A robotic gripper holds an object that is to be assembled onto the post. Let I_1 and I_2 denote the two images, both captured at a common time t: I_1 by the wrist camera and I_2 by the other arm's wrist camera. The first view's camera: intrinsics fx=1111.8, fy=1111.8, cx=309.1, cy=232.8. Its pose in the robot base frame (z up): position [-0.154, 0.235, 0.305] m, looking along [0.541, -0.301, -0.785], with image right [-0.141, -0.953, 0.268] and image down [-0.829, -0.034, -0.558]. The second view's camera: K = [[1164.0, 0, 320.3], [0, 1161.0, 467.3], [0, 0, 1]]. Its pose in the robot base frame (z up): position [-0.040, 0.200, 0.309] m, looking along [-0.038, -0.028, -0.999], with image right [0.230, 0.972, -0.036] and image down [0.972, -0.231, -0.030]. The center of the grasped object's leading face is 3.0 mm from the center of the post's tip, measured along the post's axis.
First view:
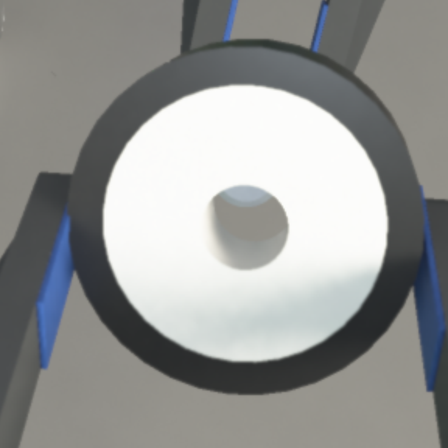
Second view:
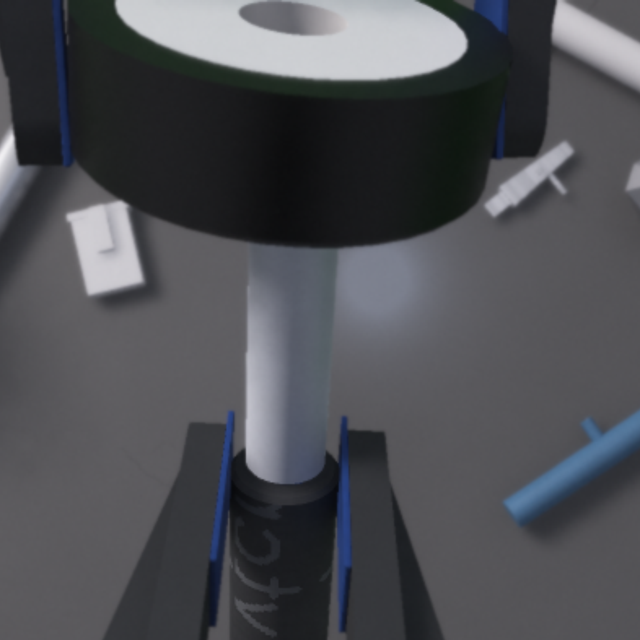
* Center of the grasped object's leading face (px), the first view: [254, 202]
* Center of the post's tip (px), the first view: [246, 173]
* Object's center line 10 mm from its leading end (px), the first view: [247, 221]
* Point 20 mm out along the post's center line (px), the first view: [242, 210]
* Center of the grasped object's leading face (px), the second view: [279, 156]
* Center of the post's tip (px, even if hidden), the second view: [295, 197]
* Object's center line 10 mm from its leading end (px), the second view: [290, 54]
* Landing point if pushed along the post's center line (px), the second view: [279, 185]
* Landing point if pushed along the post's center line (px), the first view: [254, 197]
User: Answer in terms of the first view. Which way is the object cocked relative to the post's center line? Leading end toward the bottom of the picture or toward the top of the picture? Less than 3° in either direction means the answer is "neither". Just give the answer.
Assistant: neither
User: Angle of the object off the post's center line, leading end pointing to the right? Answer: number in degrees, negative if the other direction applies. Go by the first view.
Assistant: 4
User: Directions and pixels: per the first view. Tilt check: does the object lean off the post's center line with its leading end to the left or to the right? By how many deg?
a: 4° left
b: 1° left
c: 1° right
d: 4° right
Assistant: d
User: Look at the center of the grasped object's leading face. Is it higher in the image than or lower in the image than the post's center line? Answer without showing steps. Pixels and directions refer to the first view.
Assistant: Lower
